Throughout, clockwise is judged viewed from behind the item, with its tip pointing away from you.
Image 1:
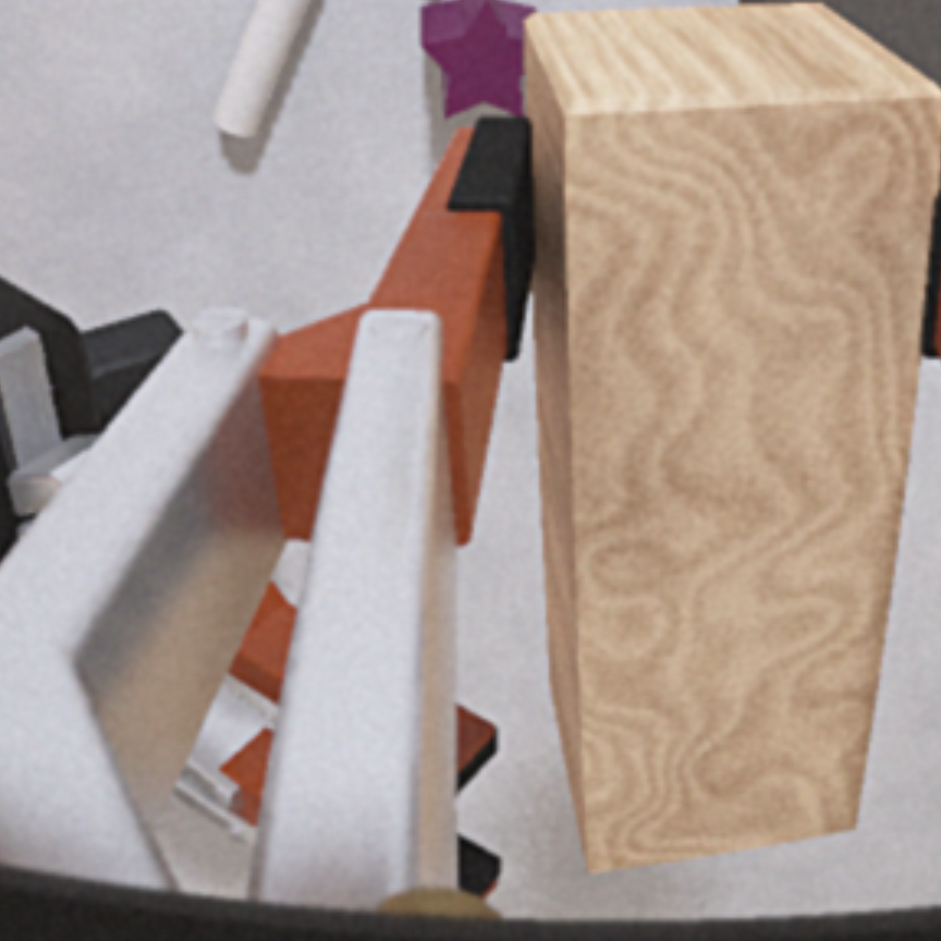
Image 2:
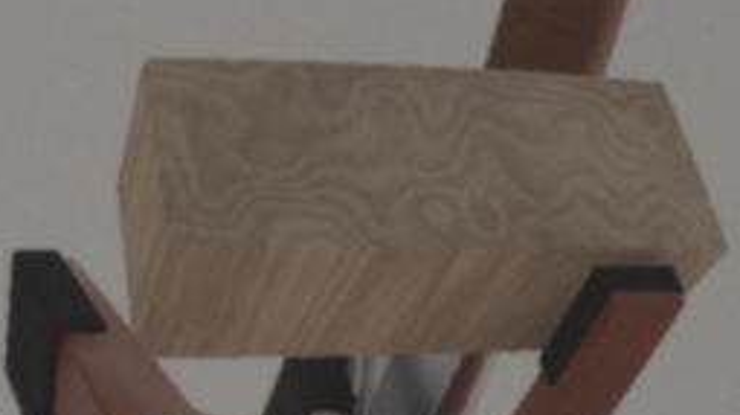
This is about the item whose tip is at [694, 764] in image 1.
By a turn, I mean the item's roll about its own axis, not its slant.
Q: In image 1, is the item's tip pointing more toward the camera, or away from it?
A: Away
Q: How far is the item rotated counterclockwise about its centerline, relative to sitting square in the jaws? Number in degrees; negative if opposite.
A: 10
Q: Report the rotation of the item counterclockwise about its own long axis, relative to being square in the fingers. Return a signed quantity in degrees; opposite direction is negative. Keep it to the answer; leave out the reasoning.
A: 10
